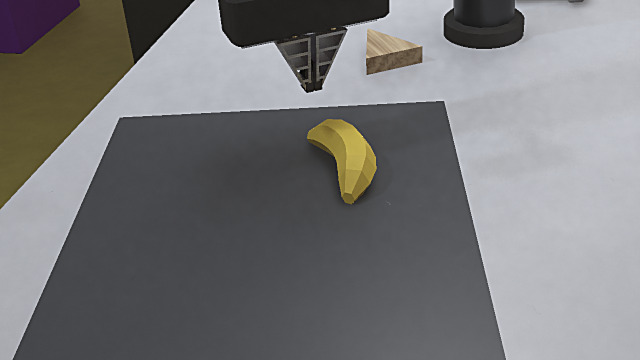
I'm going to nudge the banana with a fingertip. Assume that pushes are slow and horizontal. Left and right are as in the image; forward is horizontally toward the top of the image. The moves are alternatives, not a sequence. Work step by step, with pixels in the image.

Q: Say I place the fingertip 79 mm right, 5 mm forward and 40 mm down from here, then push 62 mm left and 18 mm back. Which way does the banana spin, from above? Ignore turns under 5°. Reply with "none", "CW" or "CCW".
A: Center of mass: [346, 152]
Path: [400, 119] to [333, 132]
Looking along the push, its line passes 34 mm right of the center of mass.
Pushing on the right turns it counterclockwise.
Answer: CCW

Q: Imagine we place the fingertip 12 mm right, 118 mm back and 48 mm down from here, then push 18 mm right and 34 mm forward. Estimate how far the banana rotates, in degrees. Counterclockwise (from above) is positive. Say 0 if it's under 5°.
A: Center of mass: [346, 152]
Path: [329, 206] to [350, 182]
Looking along the push, its line passes 19 mm right of the center of mass.
Pushing on the right turns it counterclockwise.
Answer: 16

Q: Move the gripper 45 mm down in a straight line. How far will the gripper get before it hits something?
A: Path of the gripper's tip: [311, 87] to [314, 132]
Height above the table: 55 mm to 10 mm
After 32 mm, a finger hits the banana at [323, 121].
Answer: About 32 mm
